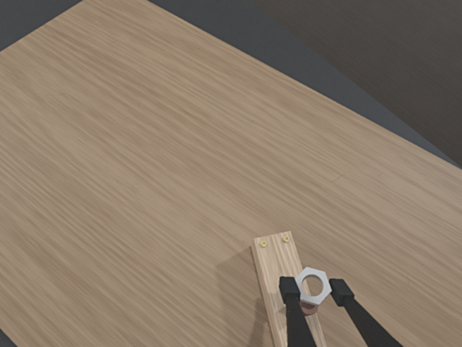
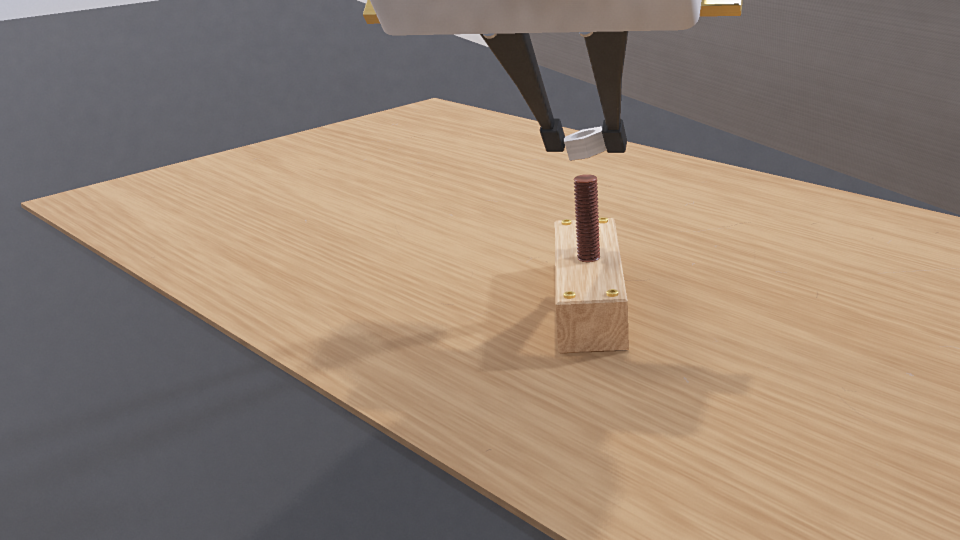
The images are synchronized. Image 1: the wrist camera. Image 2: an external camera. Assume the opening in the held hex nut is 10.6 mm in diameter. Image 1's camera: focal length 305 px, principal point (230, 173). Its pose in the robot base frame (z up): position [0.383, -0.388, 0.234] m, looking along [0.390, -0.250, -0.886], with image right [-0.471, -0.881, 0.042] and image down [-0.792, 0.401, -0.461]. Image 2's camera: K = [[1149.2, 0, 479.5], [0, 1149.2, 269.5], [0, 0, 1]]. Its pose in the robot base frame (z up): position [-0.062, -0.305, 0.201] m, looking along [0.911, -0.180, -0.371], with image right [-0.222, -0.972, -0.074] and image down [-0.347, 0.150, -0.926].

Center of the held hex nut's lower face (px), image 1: (311, 287)
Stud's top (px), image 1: (309, 305)
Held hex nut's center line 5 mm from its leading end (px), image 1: (312, 286)
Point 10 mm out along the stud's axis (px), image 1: (314, 303)
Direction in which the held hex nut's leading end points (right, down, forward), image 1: [0.19, 0.47, 0.86]
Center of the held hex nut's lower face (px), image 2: (588, 153)
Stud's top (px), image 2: (585, 177)
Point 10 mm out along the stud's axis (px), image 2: (584, 154)
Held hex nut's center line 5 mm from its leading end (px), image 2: (585, 142)
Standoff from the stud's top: 8.0 mm
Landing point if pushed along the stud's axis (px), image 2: (589, 172)
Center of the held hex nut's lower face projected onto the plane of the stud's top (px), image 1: (307, 289)
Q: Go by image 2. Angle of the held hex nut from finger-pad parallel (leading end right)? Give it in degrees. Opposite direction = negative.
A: 13.7
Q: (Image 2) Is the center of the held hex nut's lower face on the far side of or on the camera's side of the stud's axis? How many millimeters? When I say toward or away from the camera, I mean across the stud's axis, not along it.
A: Far side, 7.6 mm
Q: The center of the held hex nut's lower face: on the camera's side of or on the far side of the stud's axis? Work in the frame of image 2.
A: Far side
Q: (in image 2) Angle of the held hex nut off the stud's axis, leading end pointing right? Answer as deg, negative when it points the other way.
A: 13.1
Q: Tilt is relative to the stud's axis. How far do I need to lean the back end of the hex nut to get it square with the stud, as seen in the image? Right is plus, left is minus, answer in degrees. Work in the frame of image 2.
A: 13.1°
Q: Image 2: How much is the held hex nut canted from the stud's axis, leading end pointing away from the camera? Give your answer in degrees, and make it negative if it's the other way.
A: -4.0
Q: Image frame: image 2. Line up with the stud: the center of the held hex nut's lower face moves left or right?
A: Left
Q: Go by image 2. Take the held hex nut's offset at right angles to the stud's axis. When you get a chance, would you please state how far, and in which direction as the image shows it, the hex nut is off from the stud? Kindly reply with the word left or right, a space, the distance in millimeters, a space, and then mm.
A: right 1.6 mm
